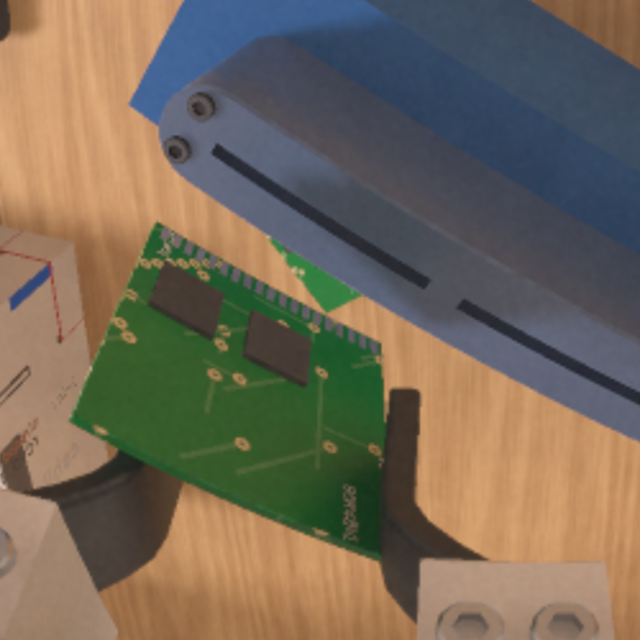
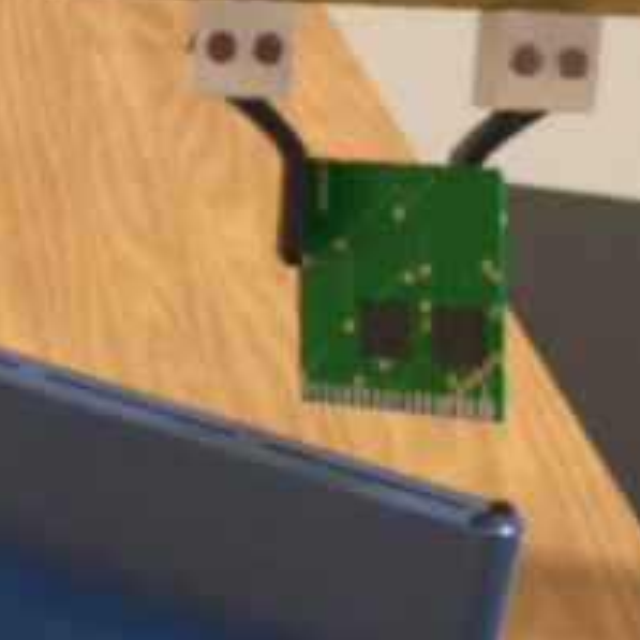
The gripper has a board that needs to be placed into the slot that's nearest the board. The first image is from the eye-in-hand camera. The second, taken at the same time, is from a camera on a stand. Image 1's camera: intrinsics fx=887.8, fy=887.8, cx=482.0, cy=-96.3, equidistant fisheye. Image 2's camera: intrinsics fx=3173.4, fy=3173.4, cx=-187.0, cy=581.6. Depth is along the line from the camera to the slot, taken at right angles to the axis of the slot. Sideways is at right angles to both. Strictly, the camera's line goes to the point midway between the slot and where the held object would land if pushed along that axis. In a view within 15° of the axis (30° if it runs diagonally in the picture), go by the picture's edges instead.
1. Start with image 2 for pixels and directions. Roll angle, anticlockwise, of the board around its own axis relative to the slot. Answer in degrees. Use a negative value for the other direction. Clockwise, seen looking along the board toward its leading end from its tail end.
-2.2
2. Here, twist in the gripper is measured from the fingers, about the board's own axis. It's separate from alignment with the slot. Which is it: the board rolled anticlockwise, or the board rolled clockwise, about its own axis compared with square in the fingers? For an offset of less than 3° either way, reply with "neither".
clockwise
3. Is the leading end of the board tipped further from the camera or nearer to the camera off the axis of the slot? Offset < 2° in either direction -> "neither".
neither
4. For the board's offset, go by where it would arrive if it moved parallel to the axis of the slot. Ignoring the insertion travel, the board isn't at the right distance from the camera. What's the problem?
It's too far from the camera.
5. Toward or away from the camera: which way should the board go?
Toward the camera
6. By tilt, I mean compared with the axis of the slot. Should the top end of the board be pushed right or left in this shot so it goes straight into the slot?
Right.
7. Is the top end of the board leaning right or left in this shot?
Left.
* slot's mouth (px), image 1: [319, 218]
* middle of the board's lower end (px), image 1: [268, 289]
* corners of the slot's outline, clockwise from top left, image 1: [216, 142], [431, 279], [424, 289], [210, 153]
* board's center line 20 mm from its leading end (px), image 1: [255, 366]
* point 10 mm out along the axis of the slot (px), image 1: [303, 246]
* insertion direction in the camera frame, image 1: [0.08, -0.08, 0.99]
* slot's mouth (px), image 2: [364, 475]
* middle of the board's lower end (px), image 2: [401, 410]
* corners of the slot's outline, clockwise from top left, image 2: [261, 445], [266, 442], [470, 506], [465, 509]
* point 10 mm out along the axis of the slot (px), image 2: [375, 423]
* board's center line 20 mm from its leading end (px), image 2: [399, 303]
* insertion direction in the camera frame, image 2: [-0.13, 0.92, 0.38]
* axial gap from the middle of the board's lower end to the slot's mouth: 10.5 mm
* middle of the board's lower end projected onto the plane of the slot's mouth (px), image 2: [389, 464]
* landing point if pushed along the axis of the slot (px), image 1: [287, 258]
